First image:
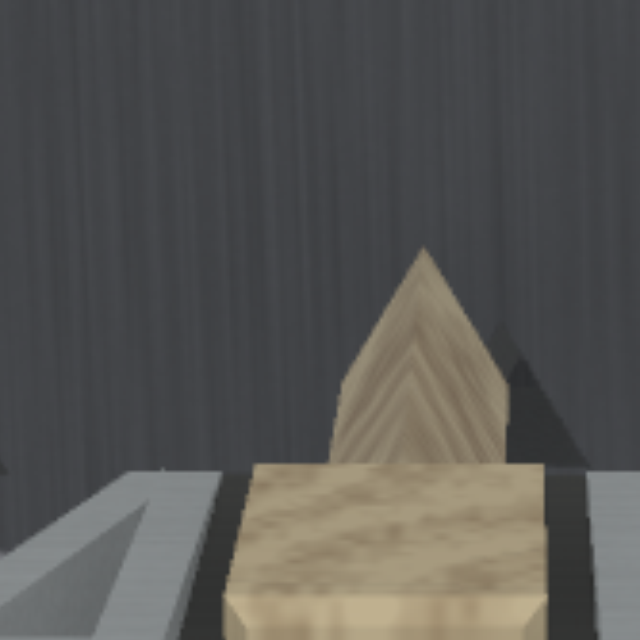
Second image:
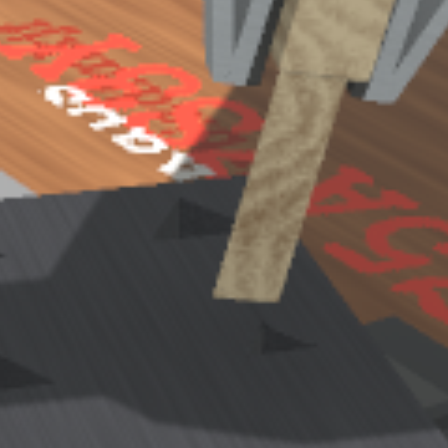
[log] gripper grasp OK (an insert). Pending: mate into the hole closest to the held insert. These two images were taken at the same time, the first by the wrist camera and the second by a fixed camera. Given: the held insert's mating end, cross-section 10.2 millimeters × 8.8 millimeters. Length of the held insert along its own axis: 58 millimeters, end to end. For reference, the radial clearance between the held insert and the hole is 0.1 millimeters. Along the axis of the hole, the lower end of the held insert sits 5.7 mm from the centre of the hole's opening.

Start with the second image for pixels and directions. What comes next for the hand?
Swing the insert's tail end 13 deg left and 5 deg to the far side, pivoting on its tip. Turn it 3 deg counterclockwise, as seen from its tail end. Shift the insert 5.3 mm right and 4.9 mm to the near side. Then slide it straight in.
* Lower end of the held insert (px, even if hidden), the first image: (424, 335)
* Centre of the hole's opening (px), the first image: (503, 417)
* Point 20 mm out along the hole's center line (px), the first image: (433, 488)
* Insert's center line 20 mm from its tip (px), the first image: (414, 448)
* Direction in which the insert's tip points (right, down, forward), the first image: [-0.02, -0.28, 0.96]
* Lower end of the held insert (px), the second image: (240, 291)
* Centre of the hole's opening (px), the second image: (275, 341)
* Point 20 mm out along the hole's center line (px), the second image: (279, 217)
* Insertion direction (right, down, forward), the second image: [-0.07, 0.95, 0.31]
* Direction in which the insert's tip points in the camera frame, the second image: [-0.30, 0.89, 0.35]
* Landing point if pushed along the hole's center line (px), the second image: (239, 325)
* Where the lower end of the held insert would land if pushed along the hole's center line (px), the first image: (444, 319)
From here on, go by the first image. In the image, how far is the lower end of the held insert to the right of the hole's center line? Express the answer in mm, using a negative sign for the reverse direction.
-3.8
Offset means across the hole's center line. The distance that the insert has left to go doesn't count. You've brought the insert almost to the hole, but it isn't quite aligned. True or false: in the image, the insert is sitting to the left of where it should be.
True
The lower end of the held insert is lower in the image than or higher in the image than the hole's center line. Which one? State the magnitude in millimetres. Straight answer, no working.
6.2 mm higher
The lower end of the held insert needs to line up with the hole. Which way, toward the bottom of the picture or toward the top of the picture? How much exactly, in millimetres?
6.2 mm down
